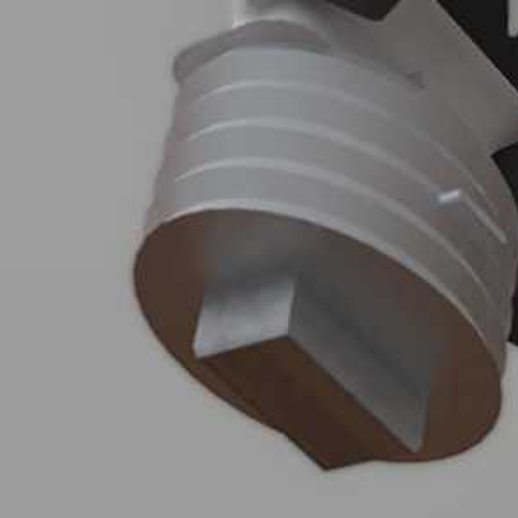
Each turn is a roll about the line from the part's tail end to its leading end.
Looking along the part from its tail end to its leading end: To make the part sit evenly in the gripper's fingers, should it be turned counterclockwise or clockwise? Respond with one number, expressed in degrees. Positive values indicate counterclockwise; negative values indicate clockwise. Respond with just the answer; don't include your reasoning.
15.7
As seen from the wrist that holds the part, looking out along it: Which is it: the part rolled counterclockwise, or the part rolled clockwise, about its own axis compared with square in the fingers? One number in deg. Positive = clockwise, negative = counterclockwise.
15.7
